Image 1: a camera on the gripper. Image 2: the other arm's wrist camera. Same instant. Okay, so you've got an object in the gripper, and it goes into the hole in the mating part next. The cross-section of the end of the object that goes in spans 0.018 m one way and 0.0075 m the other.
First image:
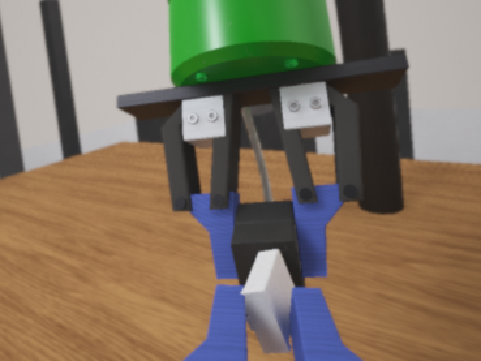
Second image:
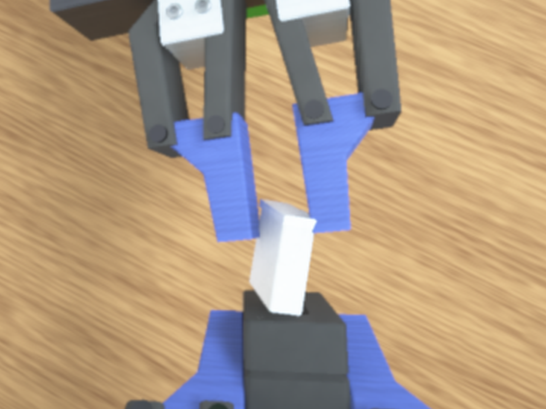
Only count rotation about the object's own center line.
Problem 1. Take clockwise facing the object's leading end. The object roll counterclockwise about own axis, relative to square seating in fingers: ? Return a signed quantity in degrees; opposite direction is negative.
-23.9
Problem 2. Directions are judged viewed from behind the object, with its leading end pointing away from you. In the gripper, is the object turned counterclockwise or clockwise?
Counterclockwise
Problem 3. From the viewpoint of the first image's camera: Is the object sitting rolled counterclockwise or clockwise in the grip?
Counterclockwise
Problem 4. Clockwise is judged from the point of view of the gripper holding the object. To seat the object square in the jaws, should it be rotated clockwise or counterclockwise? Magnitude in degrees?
Clockwise, 23.9°
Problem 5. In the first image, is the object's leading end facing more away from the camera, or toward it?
Away
